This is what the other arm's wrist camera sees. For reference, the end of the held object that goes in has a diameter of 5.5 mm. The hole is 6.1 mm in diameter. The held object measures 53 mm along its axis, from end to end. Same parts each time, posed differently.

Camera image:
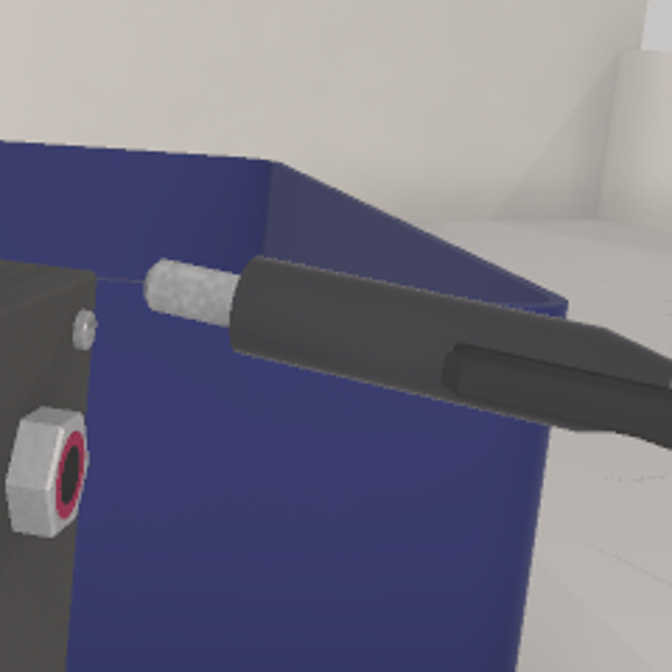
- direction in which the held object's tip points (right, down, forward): [-0.88, -0.22, 0.43]

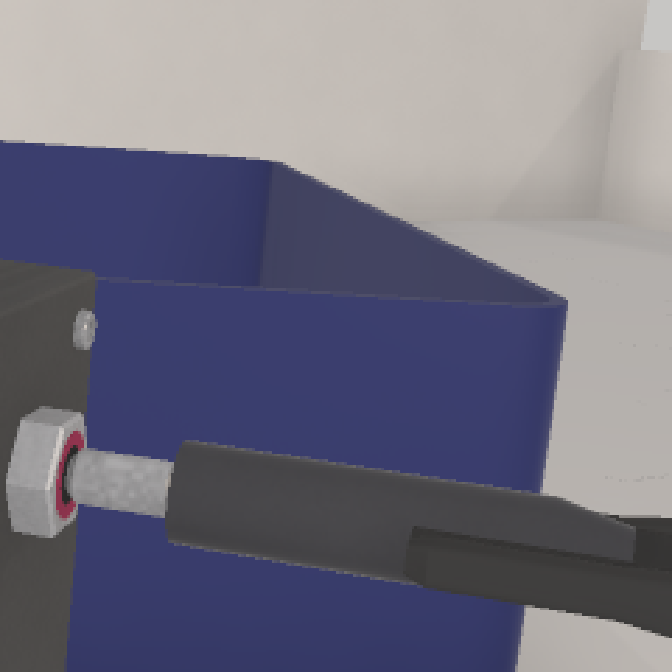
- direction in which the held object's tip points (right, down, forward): [-0.95, -0.14, 0.30]

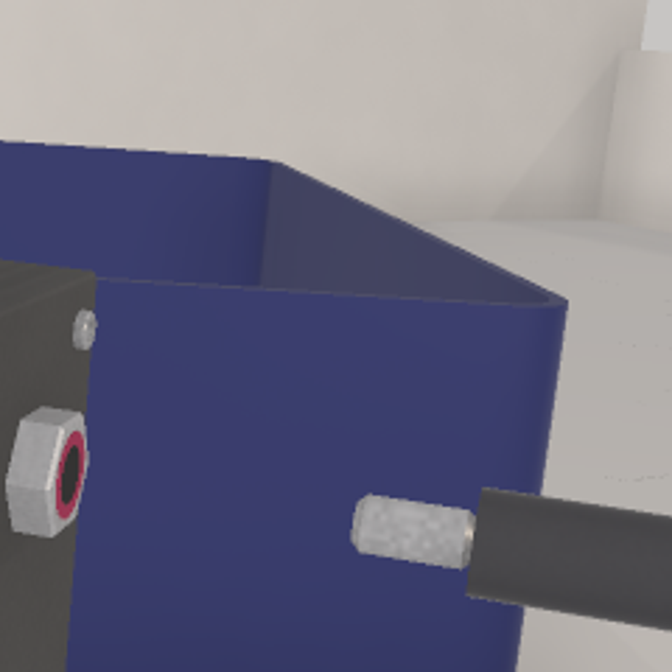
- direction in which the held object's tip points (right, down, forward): [-0.94, -0.14, 0.30]

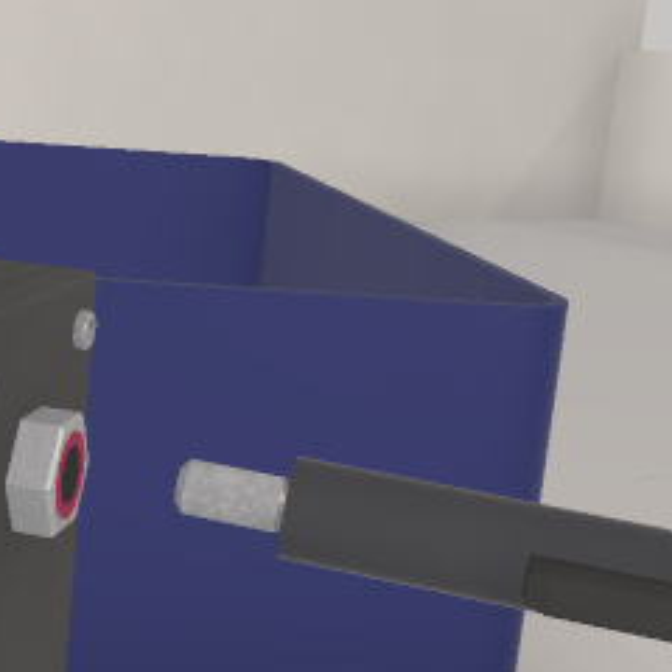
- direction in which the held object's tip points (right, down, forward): [-0.95, -0.18, 0.24]

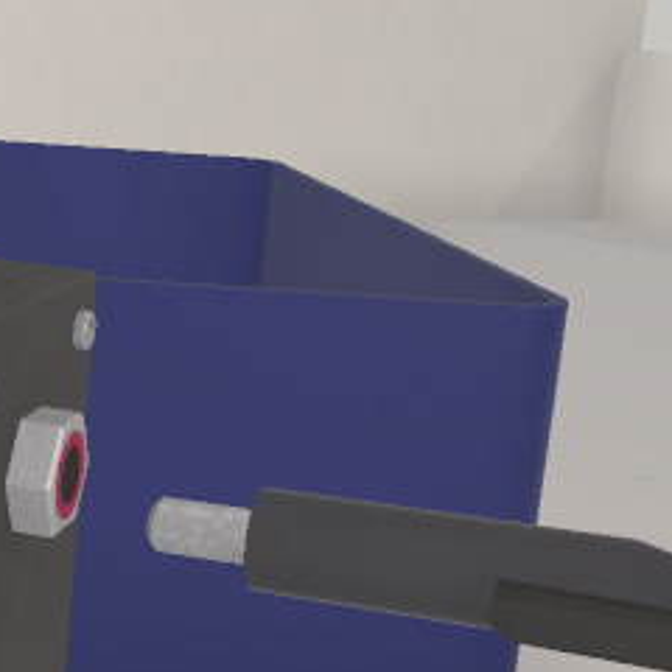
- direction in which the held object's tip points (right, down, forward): [-0.92, -0.11, 0.38]

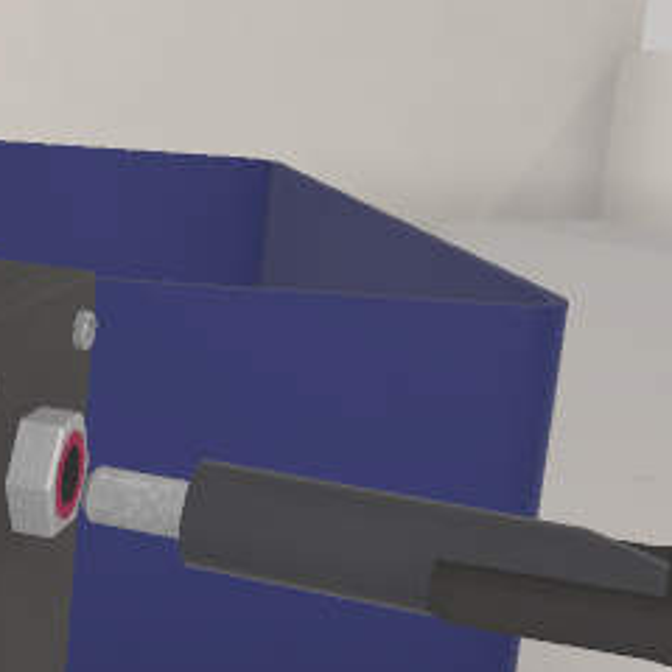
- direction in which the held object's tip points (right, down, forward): [-0.92, -0.15, 0.37]

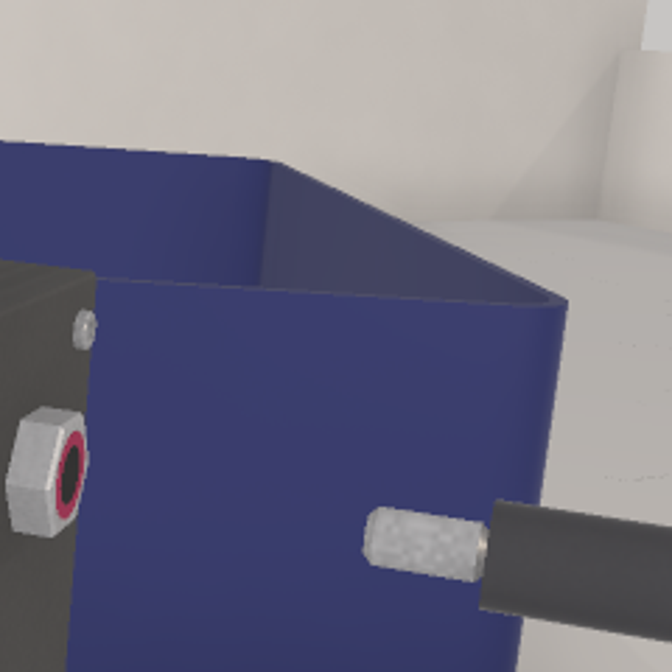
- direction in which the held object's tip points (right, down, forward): [-0.94, -0.14, 0.30]

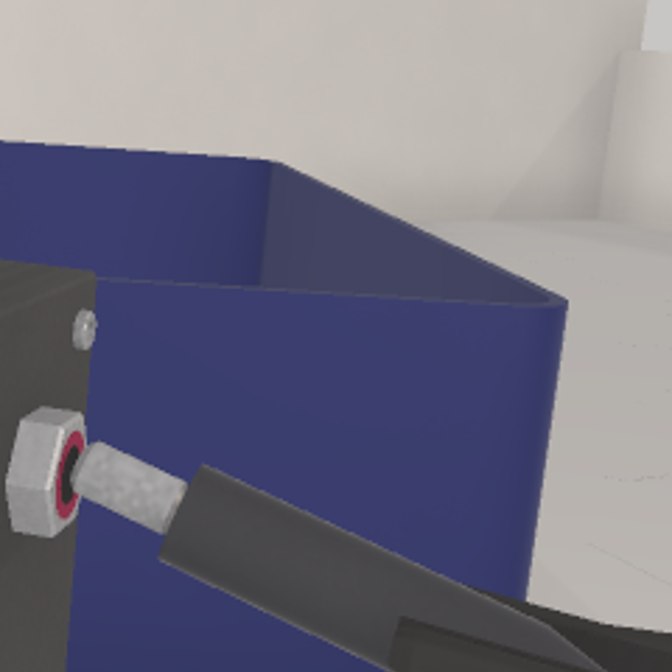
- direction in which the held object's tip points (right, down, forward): [-0.89, -0.41, 0.21]
